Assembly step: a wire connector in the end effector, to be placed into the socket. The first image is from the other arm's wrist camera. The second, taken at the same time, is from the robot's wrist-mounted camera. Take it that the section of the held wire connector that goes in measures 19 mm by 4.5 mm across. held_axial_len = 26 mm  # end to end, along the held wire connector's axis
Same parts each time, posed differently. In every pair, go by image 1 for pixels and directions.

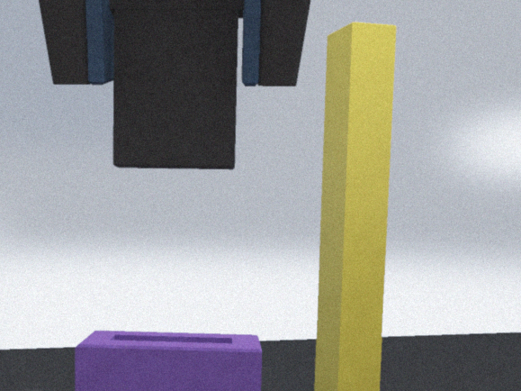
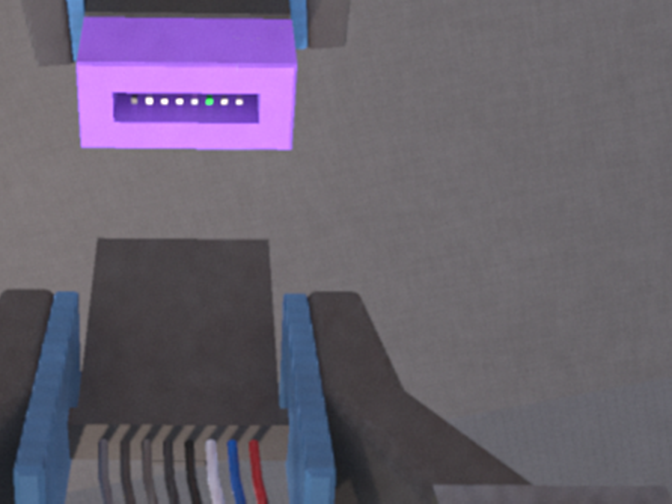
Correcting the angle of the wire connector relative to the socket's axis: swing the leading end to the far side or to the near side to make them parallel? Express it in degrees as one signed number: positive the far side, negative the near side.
0
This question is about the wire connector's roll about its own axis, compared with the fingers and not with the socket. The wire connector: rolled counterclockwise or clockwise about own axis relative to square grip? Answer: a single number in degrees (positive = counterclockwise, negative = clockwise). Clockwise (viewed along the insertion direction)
0

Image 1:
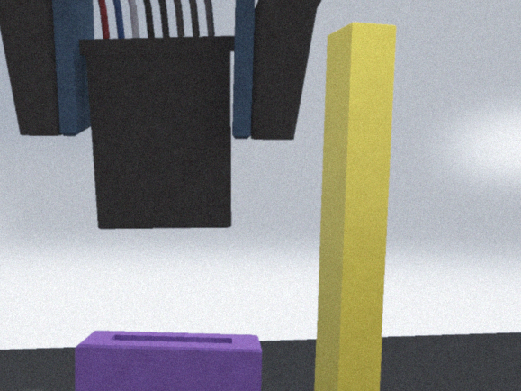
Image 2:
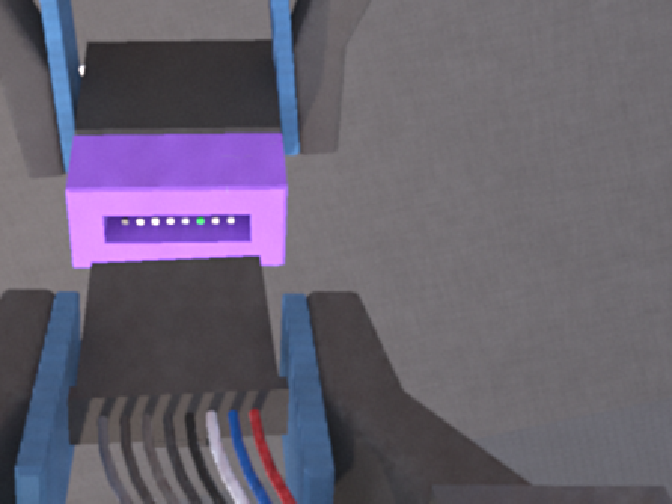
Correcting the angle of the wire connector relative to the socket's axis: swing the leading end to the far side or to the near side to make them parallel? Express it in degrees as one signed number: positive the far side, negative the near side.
-14
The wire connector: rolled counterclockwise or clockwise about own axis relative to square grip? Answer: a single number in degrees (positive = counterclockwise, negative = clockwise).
2

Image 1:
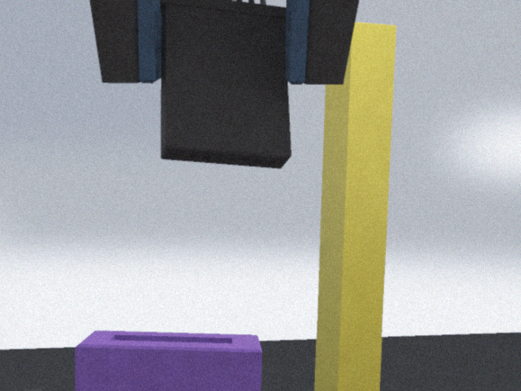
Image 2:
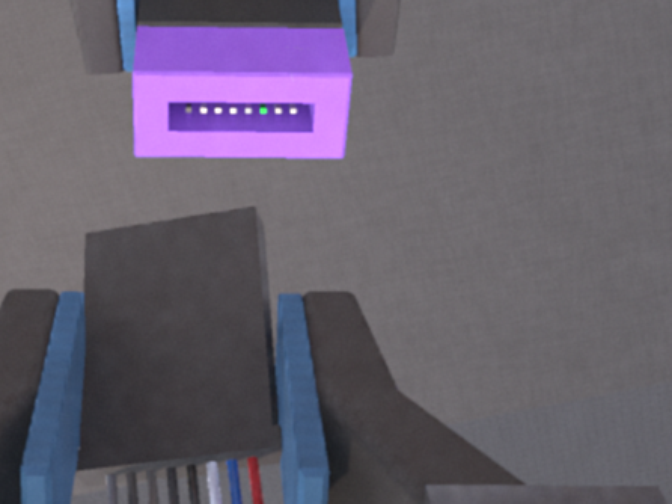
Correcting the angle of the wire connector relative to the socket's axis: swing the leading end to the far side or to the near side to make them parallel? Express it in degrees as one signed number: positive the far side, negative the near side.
20
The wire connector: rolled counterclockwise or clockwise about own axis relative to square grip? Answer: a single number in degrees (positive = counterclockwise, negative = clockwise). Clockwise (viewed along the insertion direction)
15

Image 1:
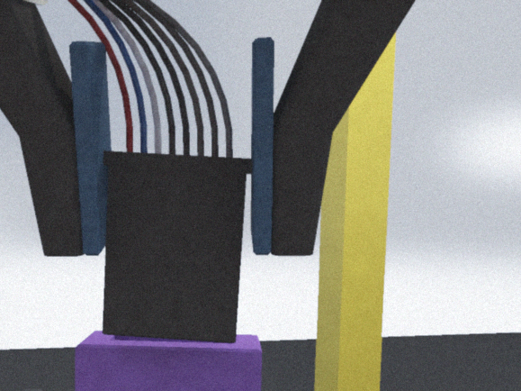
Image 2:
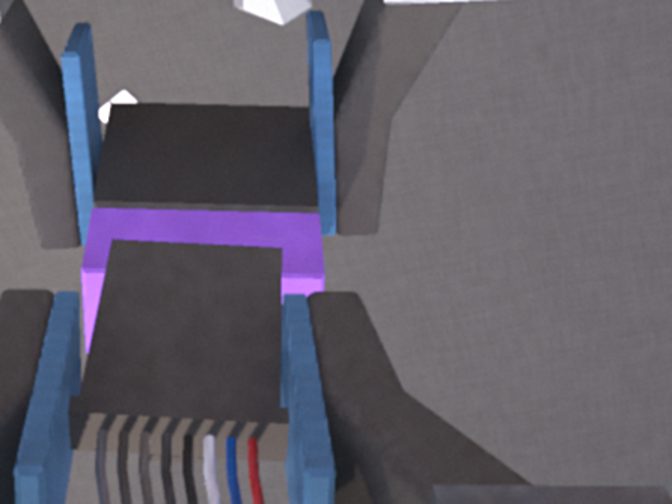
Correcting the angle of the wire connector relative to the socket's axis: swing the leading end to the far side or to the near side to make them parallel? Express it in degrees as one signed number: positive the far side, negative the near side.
-2
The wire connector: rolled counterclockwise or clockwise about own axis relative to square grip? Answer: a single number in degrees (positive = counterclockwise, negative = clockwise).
0

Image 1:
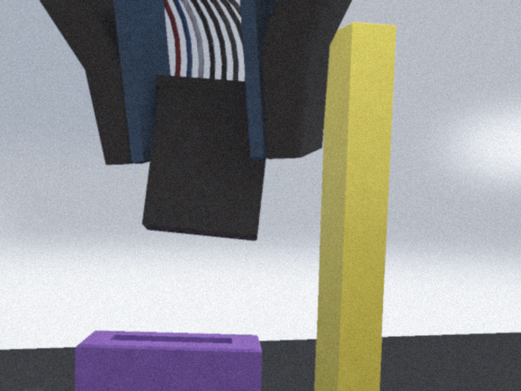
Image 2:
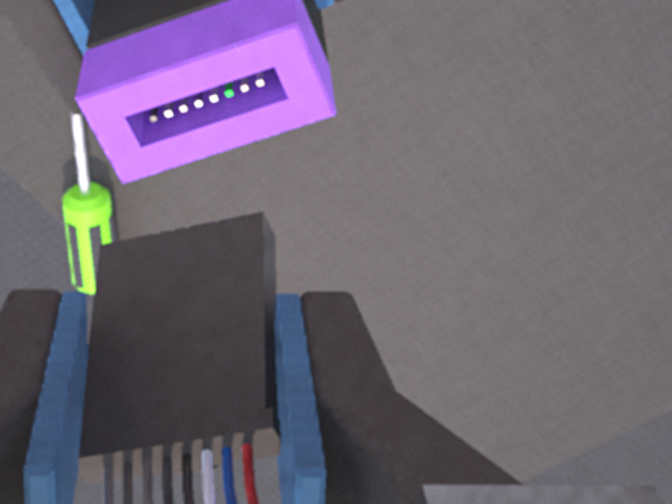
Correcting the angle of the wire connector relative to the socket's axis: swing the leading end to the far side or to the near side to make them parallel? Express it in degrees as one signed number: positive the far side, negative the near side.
10
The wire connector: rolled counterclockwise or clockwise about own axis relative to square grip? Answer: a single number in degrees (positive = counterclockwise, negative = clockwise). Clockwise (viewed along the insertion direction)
20

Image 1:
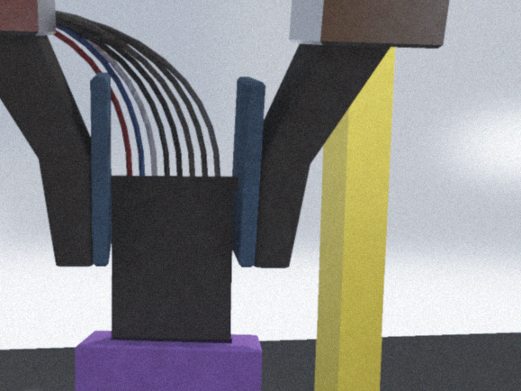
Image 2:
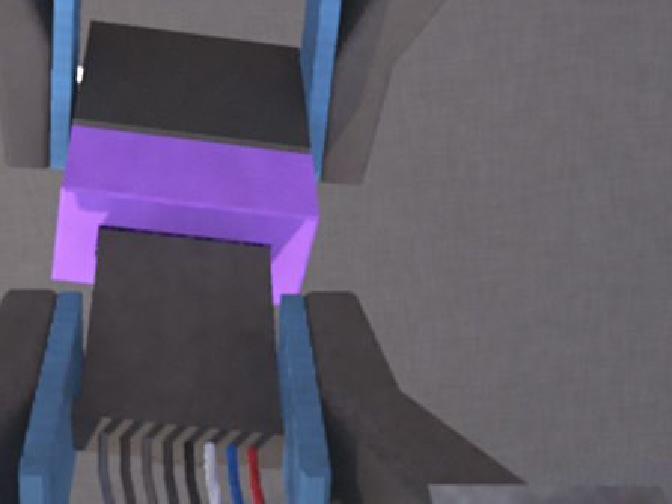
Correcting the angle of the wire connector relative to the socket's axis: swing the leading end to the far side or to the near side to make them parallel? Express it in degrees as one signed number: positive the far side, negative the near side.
0
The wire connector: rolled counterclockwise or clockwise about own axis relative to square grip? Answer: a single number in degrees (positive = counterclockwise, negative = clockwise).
-8
